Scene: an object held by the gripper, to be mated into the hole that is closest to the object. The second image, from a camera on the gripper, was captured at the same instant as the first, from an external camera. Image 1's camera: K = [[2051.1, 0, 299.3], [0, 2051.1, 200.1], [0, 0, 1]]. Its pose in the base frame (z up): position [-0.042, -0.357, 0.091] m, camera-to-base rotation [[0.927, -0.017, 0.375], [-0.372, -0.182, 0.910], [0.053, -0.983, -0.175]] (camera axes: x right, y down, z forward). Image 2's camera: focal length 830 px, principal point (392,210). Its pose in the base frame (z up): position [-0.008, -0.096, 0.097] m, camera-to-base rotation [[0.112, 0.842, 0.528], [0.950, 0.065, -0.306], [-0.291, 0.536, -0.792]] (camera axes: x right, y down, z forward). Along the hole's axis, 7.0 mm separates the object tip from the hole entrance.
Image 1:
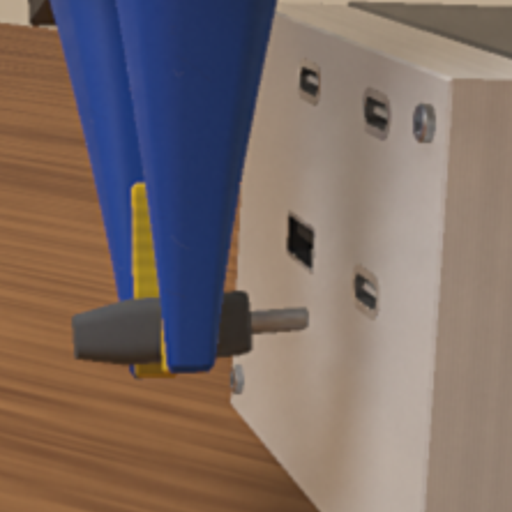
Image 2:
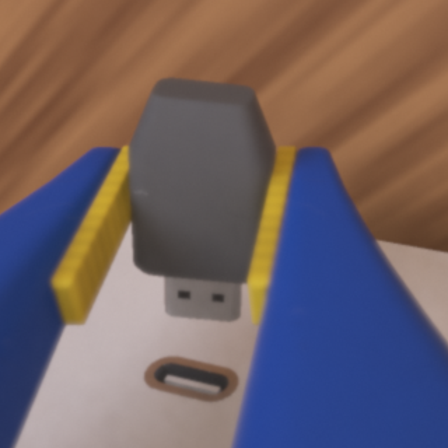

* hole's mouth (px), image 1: (365,291)
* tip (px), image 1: (304,318)
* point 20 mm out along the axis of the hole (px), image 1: (197,293)
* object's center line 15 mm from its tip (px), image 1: (175,329)
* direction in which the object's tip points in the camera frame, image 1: [0.98, -0.07, 0.16]
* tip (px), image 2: (203,313)
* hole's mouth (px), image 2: (191,378)
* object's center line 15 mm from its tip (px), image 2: (203,196)
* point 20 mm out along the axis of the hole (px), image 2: (163,234)
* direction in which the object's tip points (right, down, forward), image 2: [-0.12, 0.86, 0.50]
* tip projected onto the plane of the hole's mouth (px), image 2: (210,359)
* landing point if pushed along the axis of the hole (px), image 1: (362,318)
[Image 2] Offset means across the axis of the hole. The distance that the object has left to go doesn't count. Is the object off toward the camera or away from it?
away
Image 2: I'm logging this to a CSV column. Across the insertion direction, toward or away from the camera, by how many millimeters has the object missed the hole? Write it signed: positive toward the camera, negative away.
-2.3
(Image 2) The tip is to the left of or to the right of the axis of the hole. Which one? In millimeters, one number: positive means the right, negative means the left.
+2.5
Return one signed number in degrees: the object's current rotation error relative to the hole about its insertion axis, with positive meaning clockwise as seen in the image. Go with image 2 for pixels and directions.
-17
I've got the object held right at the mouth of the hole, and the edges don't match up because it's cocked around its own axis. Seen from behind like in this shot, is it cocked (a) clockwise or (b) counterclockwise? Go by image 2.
b
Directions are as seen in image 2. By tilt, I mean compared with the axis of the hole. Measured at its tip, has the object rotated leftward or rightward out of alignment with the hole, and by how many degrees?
Leftward, 7°
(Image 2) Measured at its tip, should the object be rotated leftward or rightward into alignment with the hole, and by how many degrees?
Rightward, 7°
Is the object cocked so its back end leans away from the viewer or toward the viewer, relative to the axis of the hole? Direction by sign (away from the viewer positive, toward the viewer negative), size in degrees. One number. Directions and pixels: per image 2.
+1
